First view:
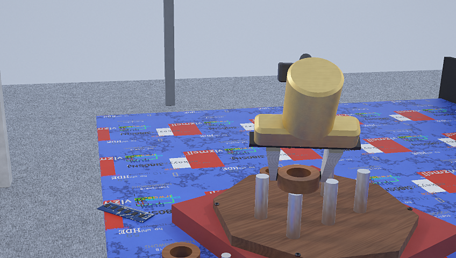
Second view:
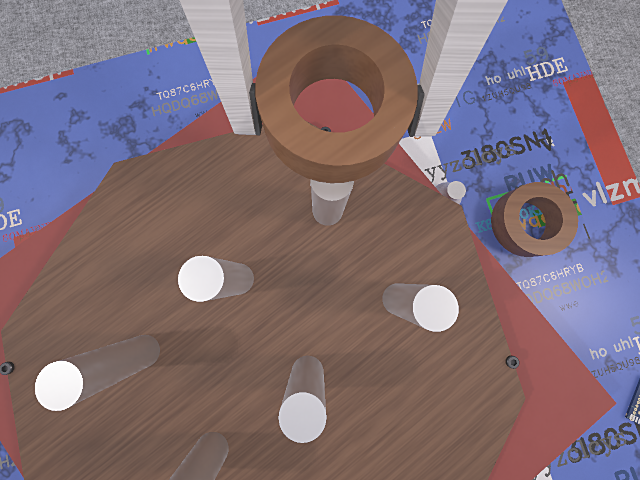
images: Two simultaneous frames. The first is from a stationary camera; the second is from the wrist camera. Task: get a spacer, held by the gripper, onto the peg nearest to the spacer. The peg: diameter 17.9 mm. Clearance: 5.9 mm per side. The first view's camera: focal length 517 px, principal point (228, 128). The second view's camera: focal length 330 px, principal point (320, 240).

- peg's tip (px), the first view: (295, 192)
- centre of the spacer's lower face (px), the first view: (298, 185)
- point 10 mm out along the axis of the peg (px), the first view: (296, 185)
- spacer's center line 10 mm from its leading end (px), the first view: (298, 177)
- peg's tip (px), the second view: (332, 179)
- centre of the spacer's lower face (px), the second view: (333, 116)
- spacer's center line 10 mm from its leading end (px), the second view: (335, 100)
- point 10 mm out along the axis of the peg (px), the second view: (333, 171)
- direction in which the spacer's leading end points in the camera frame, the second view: [-0.03, 0.15, 0.99]
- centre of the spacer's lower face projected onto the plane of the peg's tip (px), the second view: (331, 137)
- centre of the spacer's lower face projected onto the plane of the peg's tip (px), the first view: (297, 198)

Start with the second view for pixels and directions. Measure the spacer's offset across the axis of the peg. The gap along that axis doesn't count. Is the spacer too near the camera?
No

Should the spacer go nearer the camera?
Yes

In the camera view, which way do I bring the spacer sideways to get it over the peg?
To the right

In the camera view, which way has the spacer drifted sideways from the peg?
To the left

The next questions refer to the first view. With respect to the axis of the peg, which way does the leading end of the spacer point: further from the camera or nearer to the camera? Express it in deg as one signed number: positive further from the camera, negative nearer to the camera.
+2
